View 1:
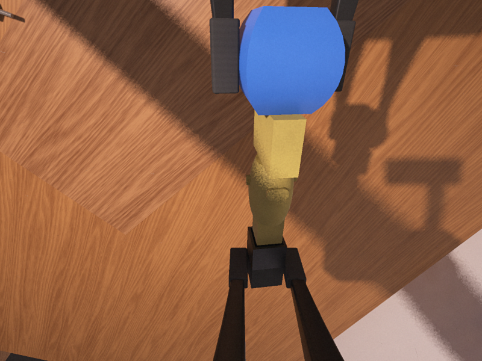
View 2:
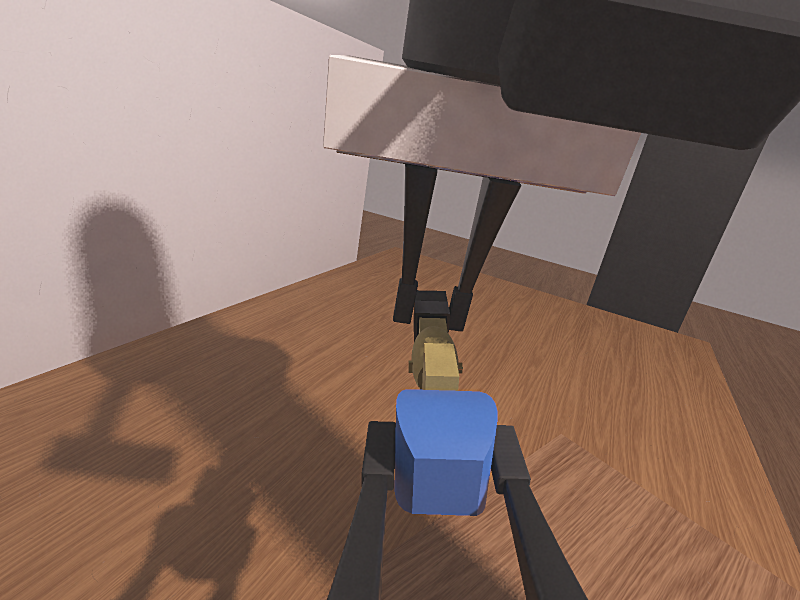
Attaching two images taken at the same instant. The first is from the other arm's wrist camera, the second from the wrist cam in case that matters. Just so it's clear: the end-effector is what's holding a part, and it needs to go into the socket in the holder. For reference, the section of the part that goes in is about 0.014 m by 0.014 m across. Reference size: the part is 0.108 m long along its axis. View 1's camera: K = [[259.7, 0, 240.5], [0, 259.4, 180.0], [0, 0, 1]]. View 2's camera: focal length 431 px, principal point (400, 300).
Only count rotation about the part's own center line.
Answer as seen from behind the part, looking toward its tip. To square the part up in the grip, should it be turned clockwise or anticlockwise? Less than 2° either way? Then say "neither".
neither
